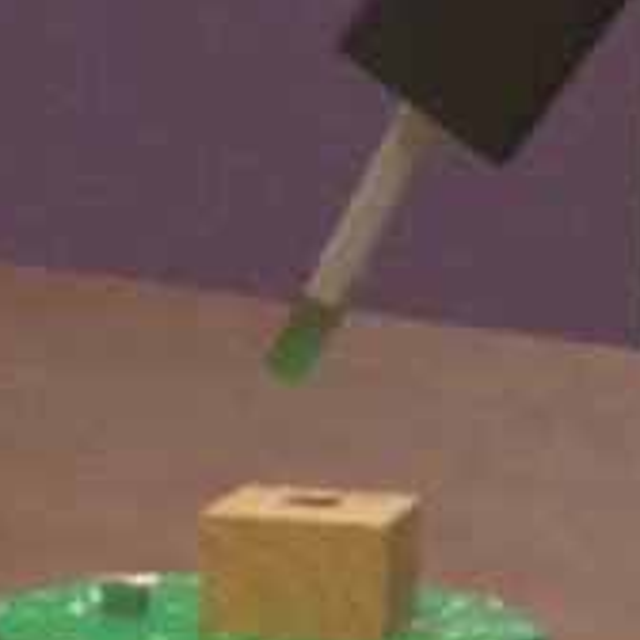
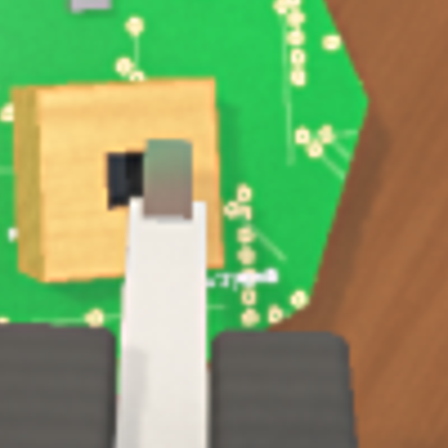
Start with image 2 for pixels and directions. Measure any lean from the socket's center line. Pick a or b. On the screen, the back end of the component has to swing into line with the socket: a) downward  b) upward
b

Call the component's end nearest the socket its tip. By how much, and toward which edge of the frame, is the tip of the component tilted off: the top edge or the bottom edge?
31° toward the top edge

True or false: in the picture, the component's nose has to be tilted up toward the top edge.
False

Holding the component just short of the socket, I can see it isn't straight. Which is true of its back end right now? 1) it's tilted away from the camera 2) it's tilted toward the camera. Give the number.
2

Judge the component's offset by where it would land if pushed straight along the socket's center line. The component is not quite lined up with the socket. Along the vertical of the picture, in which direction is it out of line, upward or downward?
Upward
